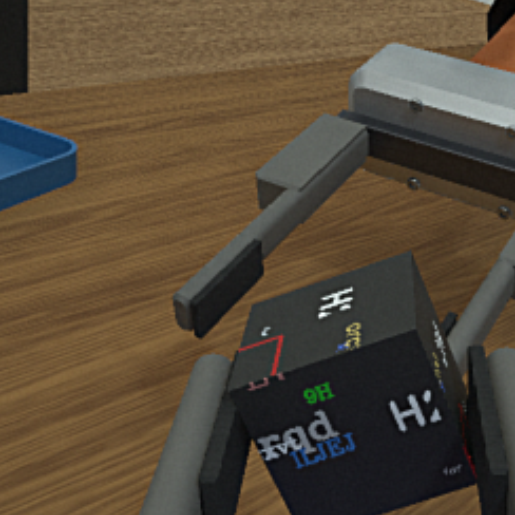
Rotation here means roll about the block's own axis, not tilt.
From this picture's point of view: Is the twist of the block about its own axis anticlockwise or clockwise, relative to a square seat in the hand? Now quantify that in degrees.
20° anticlockwise
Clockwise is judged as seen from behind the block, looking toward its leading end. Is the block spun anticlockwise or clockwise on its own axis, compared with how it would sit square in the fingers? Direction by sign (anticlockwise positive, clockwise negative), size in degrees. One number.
+20
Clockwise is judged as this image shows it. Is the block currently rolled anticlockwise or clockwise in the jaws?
anticlockwise
